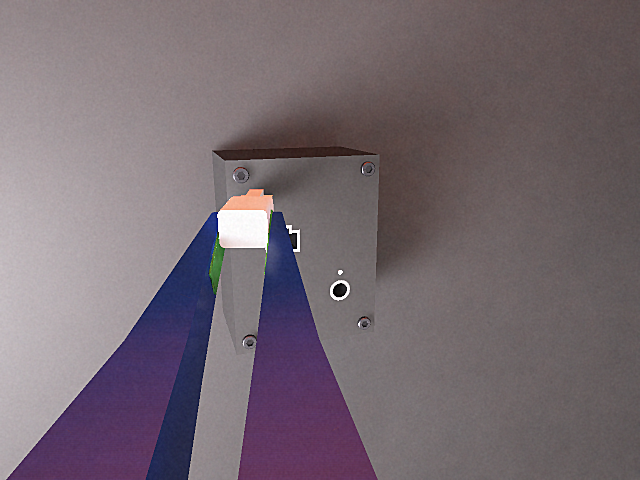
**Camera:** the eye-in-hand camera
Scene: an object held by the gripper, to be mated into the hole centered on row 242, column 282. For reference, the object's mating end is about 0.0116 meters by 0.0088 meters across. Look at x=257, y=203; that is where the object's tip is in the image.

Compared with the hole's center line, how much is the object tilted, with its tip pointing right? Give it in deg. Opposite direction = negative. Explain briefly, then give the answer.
Tip at x=257, y=203
30 mm back along its center line: x=245, y=224
If it were straight, that would be at x=276, y=221
The difference has a component of 29.9 px left
At about 3.17 px/mm, that's 29.9 / 3.17 = 9.4 mm
Its tail end leans asin(9.4 / 30) = 18° that way, so its tip points right
So: 18
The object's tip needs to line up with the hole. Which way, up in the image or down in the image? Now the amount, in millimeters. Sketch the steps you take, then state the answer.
Tip at x=257, y=203, hole at x=282, y=242
Gap along the axis ≈ 5.3 mm
Pushed straight in, it lands at x=254, y=201
Its miss has a component of 43.2 px up in the image
Scale that way ≈ 2.47 px/mm
Offset = 43.2 / 2.47 = 17.5 mm
So: 17.5 mm down
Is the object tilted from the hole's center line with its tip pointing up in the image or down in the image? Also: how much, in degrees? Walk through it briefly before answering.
Tip at x=257, y=203
30 mm back along its center line: x=245, y=224
If it were straight, that would be at x=276, y=221
The difference has a component of 1.5 px down in the image
At about 3.11 px/mm, that's 1.5 / 3.11 = 0.5 mm
Its tail end leans asin(0.5 / 30) = 1° that way, so its tip points up in the image
So: 1° up
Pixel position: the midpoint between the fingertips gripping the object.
x=249, y=220
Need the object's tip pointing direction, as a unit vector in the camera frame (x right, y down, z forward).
[-0.01, -0.29, 0.96]
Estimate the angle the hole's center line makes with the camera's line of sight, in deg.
21
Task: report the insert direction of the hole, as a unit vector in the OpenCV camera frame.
[-0.32, -0.26, 0.91]
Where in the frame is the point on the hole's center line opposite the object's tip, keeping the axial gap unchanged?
x=286, y=245
